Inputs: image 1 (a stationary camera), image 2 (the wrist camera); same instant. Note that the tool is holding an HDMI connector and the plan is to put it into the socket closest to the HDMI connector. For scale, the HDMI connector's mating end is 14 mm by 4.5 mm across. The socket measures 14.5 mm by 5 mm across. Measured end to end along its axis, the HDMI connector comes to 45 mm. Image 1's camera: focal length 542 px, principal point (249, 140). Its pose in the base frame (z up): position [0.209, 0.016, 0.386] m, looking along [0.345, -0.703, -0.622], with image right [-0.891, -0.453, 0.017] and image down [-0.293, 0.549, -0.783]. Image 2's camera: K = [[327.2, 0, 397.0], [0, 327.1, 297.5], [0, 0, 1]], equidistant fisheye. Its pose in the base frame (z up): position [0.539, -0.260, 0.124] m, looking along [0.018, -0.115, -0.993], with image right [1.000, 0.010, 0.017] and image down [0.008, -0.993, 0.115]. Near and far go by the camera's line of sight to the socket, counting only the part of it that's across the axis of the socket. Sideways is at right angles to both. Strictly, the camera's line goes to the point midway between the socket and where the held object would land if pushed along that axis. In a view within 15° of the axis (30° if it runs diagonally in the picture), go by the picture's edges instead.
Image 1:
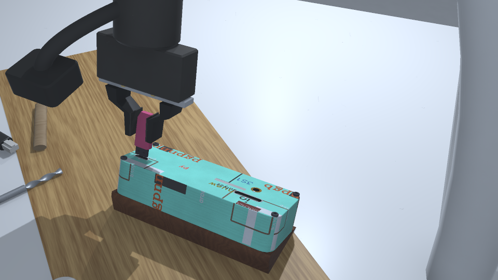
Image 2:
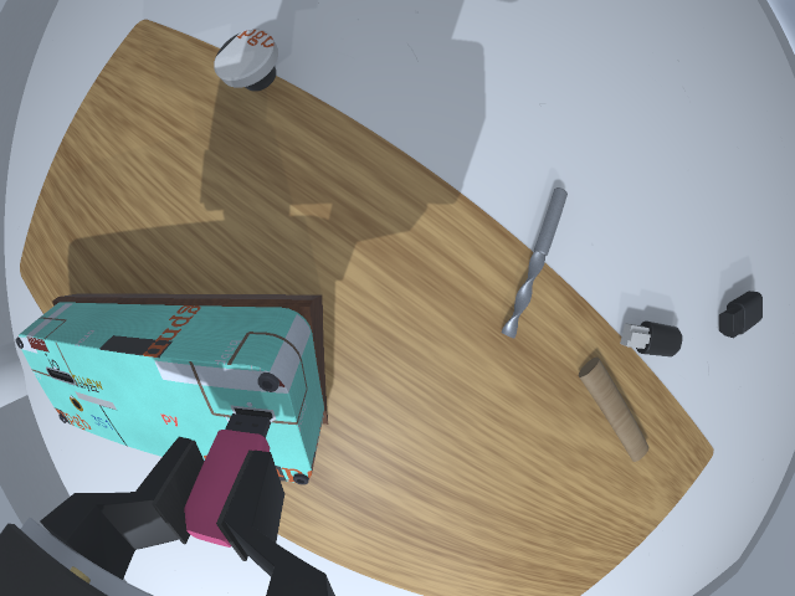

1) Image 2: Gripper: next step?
It's lined up and straight, so push it straight in.
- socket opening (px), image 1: (141, 157)
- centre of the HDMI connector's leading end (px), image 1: (142, 155)
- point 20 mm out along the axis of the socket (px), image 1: (144, 138)
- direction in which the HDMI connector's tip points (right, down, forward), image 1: [-0.18, 0.93, 0.33]
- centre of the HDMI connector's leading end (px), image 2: (252, 419)
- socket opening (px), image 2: (253, 414)
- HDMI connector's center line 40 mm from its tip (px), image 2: (213, 522)
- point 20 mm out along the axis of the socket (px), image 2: (235, 460)
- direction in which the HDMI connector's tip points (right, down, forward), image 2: [-0.01, -0.46, 0.89]
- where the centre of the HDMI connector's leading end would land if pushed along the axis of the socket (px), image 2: (254, 414)
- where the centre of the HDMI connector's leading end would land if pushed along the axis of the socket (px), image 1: (141, 157)
